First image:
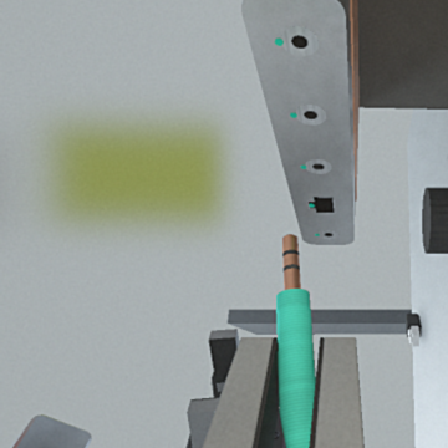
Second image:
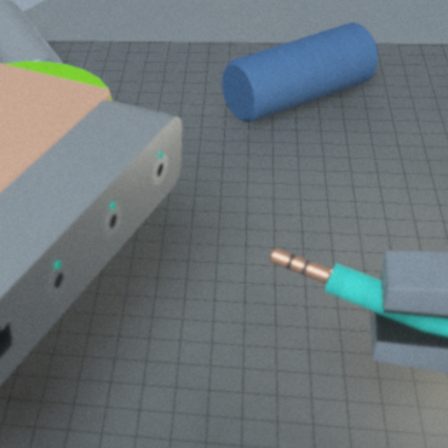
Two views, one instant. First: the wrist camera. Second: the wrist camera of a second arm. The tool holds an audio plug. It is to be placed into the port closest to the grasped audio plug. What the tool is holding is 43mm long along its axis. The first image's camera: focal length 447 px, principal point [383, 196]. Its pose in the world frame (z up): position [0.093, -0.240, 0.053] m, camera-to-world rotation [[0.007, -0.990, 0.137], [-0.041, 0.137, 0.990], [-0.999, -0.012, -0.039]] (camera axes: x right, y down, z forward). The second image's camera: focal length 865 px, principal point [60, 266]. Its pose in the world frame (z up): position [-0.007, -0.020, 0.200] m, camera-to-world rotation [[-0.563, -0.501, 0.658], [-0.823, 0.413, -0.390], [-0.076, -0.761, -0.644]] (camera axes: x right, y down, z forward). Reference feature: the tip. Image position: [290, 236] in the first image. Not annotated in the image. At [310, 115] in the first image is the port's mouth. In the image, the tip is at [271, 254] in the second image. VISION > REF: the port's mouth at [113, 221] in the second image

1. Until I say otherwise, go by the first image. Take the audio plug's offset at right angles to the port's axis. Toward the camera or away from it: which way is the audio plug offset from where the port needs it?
Toward

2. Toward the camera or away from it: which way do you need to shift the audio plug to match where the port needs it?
Away

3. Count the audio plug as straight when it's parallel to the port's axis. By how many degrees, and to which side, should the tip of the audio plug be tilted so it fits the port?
8° to the right

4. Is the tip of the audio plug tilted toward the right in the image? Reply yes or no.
no

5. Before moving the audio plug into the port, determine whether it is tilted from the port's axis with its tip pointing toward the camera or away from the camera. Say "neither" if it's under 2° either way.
Away

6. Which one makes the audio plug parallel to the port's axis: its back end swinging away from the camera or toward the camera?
Away

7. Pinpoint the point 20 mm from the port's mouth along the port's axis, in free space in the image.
[304, 174]

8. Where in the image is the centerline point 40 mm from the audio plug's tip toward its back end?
[300, 434]

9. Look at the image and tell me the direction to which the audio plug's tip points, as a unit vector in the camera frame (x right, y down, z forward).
[-0.16, -0.82, 0.55]

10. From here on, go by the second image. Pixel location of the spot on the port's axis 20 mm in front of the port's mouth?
[186, 244]

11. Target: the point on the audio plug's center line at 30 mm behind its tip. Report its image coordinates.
[401, 305]

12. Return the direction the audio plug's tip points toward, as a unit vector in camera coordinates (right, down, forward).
[-0.87, -0.38, 0.32]

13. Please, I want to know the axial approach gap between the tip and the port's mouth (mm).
39.6 mm

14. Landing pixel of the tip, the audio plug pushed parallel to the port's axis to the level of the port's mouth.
[121, 208]

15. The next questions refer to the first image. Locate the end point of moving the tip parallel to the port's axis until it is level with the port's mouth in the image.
[304, 104]

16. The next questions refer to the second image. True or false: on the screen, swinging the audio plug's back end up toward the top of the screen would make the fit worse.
False

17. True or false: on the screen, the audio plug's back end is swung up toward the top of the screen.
False

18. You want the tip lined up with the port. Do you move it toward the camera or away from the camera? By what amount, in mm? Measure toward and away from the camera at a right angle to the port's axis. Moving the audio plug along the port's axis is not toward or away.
Toward, 2.2 mm
